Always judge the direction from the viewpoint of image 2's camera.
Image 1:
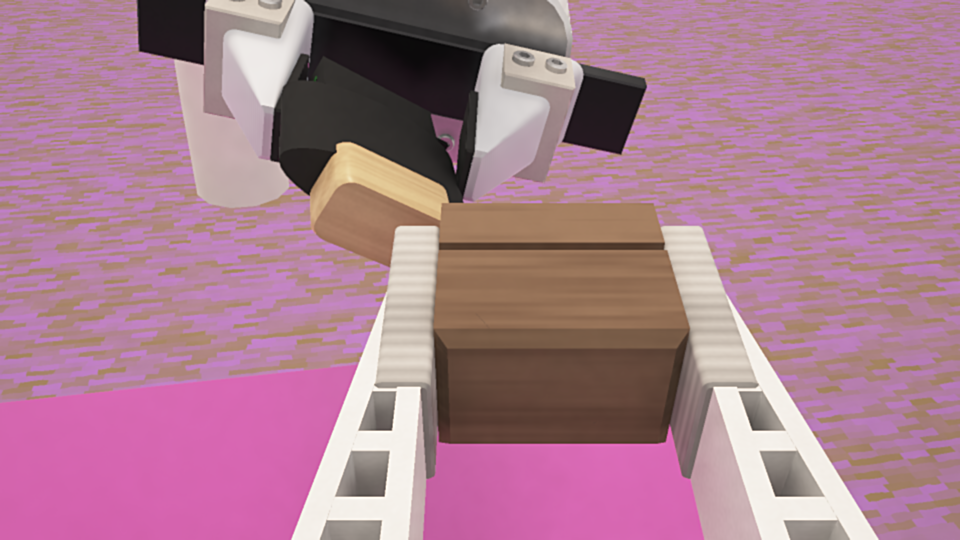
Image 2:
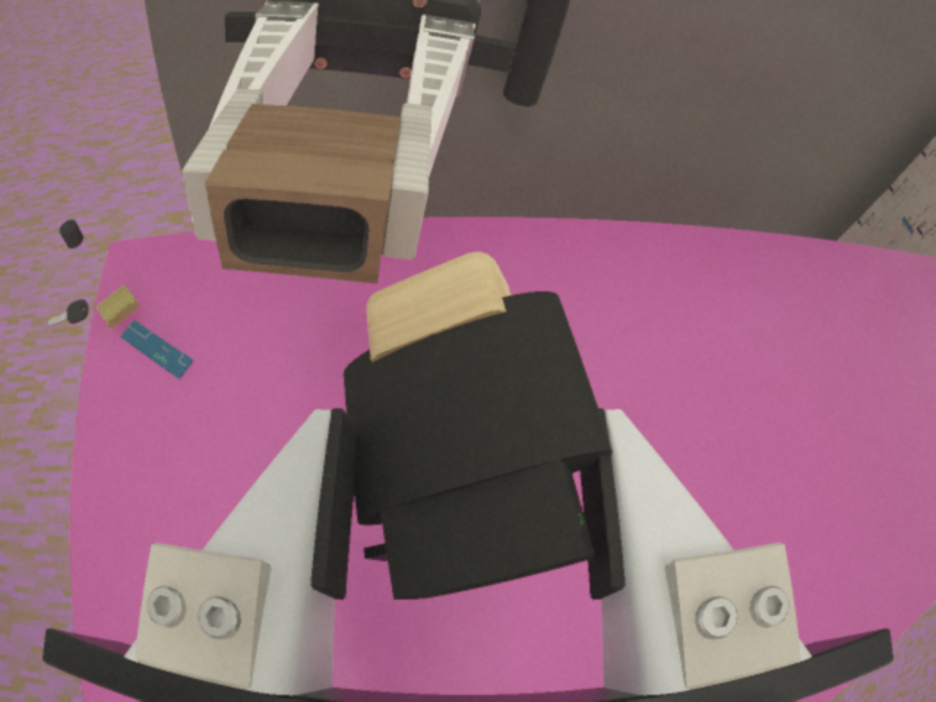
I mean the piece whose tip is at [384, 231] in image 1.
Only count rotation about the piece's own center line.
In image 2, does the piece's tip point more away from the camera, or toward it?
away
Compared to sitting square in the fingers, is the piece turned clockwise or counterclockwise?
counterclockwise
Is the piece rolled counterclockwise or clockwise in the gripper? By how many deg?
counterclockwise, 21°
